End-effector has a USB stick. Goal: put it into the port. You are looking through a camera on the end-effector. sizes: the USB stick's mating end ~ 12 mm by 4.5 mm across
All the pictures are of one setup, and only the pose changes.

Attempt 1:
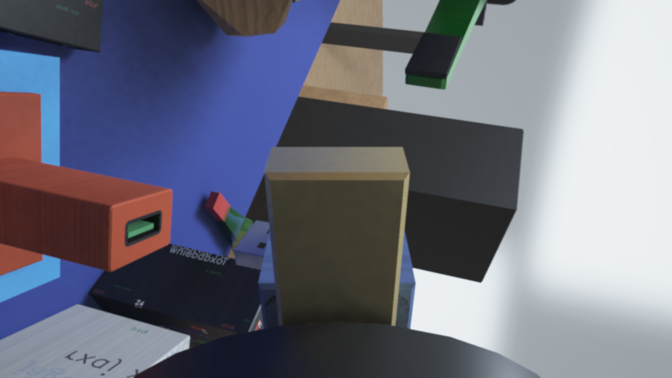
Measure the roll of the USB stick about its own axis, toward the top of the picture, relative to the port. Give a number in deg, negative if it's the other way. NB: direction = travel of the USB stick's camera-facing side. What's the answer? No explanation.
-23
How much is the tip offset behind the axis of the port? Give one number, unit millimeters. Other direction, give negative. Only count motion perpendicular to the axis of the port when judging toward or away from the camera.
0.6
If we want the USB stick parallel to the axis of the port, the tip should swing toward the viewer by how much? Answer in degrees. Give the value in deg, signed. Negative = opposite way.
2

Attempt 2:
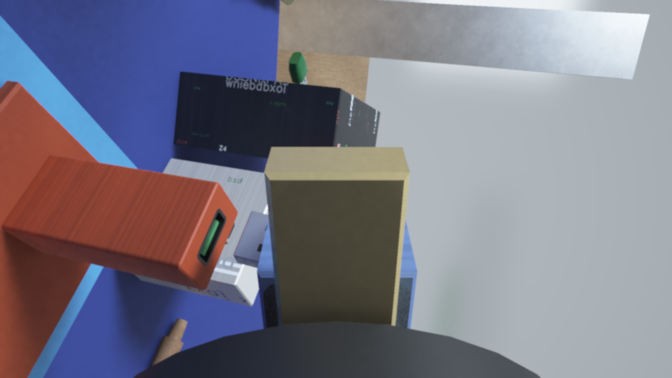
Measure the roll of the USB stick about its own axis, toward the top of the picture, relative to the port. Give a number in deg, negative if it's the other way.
2
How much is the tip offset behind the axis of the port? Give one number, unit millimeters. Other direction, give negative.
-5.6
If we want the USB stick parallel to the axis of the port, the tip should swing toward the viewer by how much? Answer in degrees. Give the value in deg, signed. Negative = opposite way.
-7

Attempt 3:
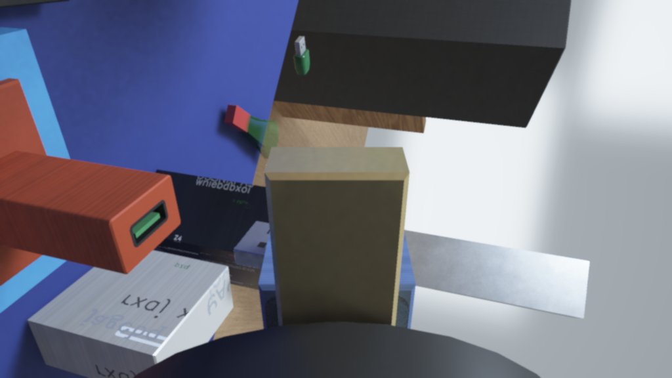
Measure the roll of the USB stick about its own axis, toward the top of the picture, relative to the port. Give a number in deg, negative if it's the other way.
0
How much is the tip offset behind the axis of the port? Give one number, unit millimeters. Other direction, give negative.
0.0
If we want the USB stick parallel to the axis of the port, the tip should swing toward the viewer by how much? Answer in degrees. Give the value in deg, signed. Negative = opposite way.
0

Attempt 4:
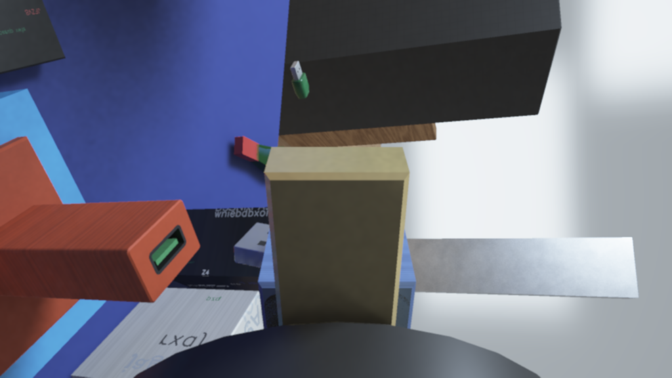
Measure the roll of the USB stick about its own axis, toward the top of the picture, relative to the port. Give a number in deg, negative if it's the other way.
6
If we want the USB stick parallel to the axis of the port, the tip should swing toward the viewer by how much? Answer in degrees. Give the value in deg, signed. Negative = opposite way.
-4

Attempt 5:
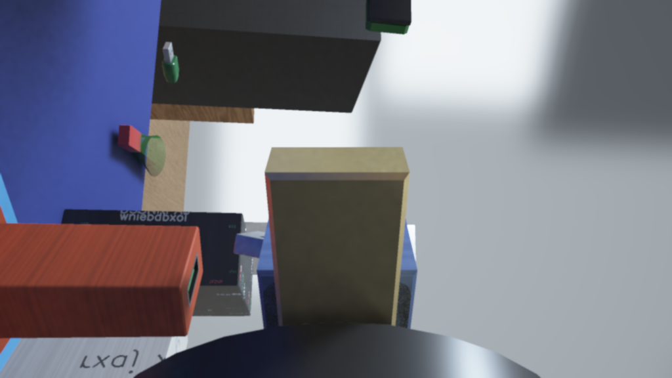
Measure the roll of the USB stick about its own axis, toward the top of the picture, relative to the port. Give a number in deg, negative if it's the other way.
31
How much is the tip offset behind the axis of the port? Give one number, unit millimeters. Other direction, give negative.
-6.9
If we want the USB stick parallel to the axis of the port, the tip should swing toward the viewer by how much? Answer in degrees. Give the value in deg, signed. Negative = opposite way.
20

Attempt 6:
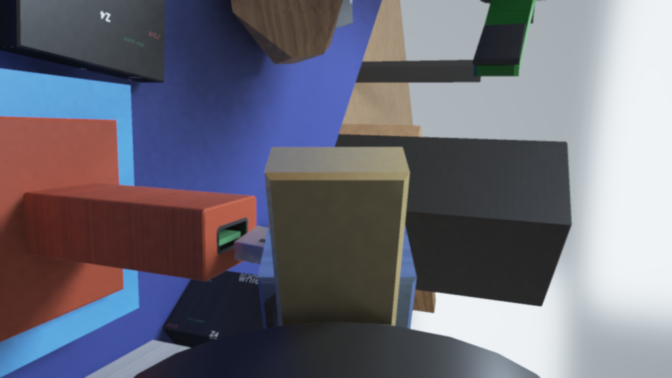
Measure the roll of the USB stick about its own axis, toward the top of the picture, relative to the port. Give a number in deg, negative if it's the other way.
-6
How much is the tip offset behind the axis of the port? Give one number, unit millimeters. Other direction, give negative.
1.6
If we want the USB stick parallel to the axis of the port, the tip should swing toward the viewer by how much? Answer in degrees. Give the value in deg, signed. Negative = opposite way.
-4

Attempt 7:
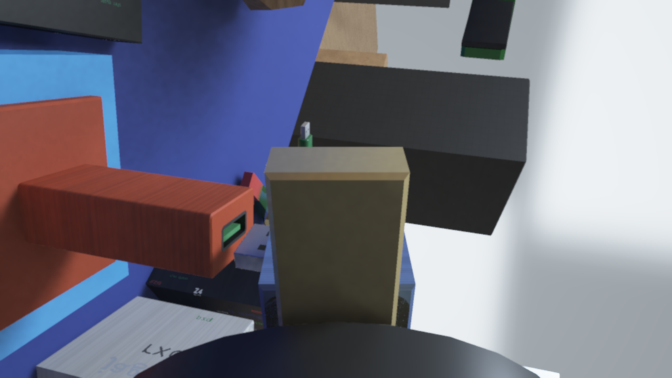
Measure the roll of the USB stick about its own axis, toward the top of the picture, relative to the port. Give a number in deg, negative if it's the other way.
-14
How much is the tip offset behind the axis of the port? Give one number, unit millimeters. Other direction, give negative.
-4.2
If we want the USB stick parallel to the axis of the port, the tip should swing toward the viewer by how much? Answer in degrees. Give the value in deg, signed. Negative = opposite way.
0

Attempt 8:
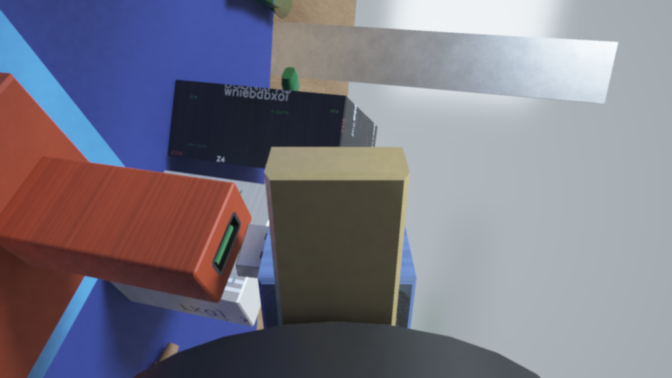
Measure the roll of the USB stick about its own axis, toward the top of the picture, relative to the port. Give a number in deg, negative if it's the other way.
12
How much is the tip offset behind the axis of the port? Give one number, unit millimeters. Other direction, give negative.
1.7
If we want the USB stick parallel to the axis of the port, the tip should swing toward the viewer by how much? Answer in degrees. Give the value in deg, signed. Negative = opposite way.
-10
